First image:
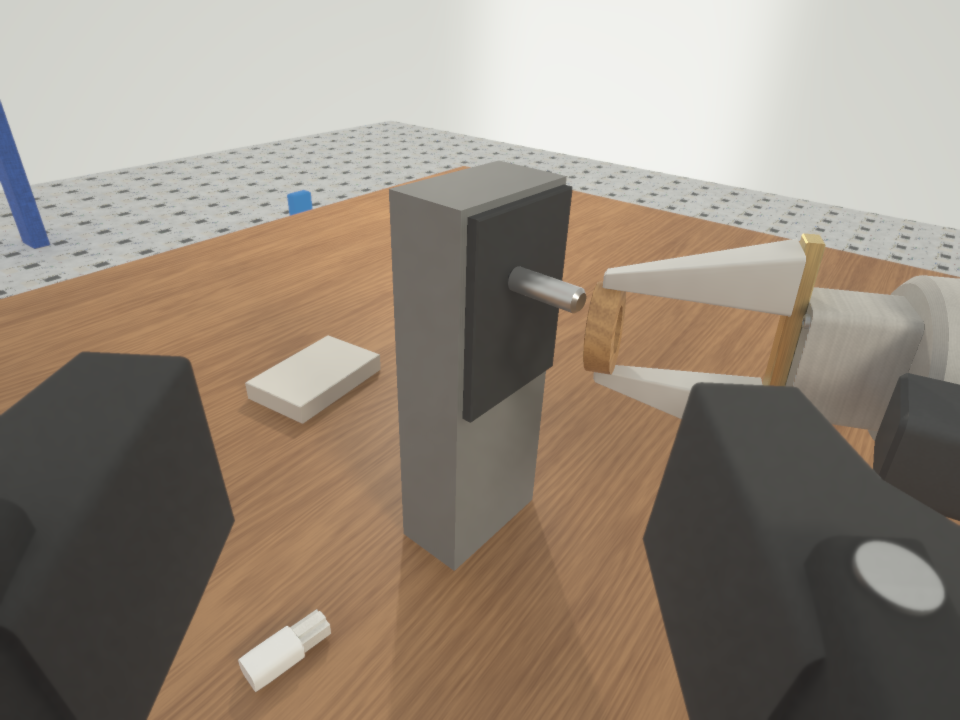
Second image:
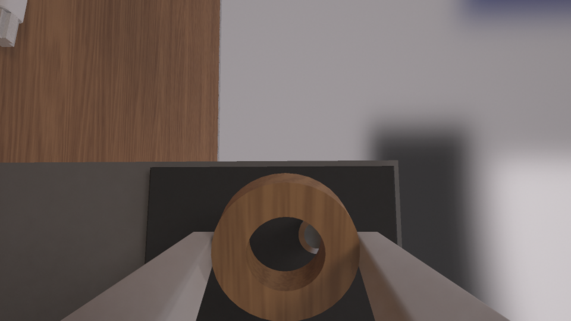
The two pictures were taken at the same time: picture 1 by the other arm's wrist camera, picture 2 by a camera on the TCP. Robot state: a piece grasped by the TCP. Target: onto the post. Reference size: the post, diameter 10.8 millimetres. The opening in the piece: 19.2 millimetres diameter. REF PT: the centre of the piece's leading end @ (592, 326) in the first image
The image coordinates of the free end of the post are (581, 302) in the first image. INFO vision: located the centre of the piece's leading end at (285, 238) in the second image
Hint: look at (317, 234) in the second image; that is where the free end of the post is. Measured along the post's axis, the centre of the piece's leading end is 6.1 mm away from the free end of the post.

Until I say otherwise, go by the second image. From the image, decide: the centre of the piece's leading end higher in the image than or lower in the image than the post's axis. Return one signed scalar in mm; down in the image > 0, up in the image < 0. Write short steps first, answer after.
Leading end at (285, 238), post at (317, 234)
Gap along the axis ≈ 6.1 mm
Pushed straight on, it lands at (286, 237)
Its miss has a component of 2.2 px down in the image
Scale that way ≈ 3.6 px/mm
Offset = 2.2 / 3.6 = 0.6 mm
=> 0.6

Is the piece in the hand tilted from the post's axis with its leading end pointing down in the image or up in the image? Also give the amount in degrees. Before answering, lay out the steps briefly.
Leading end at (285, 238)
10 mm back along its center line: (285, 254)
If it were straight, that would be at (283, 240)
The difference has a component of 14.4 px down in the image
At about 4.26 px/mm, that's 14.4 / 4.26 = 3.4 mm
Its rear end leans asin(3.4 / 10) = 20° that way, so its leading end points up in the image
=> up, 20°

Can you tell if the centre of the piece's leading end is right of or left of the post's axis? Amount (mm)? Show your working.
Leading end at (285, 238), post at (317, 234)
Gap along the axis ≈ 6.1 mm
Pushed straight on, it lands at (286, 237)
Its miss has a component of 31.3 px left
Scale that way ≈ 3.54 px/mm
Offset = 31.3 / 3.54 = 8.8 mm
=> left, 8.8 mm
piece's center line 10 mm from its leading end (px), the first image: (617, 329)
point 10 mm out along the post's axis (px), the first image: (603, 309)
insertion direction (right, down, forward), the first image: [-0.77, -0.35, 0.54]
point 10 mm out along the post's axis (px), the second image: (319, 236)
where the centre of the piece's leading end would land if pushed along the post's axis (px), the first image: (579, 321)

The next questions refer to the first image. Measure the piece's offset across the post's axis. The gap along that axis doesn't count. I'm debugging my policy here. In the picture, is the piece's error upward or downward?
Downward

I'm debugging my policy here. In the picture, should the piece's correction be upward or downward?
Upward
